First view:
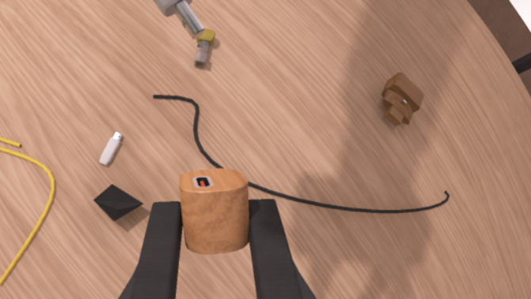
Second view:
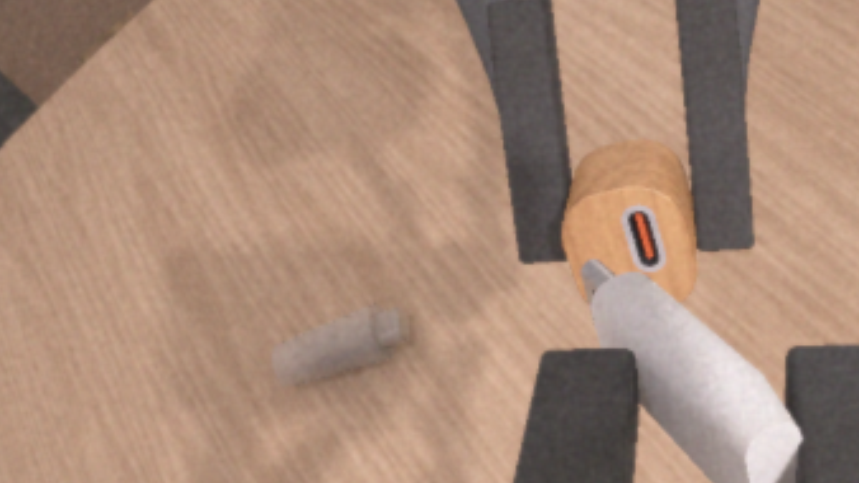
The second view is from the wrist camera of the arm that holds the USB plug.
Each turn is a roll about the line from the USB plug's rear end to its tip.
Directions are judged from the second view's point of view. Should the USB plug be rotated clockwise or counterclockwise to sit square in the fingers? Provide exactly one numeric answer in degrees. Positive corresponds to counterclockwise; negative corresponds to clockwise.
-10
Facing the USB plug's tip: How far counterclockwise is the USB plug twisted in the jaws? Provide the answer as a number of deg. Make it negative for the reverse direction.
-10
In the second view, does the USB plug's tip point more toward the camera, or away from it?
Away
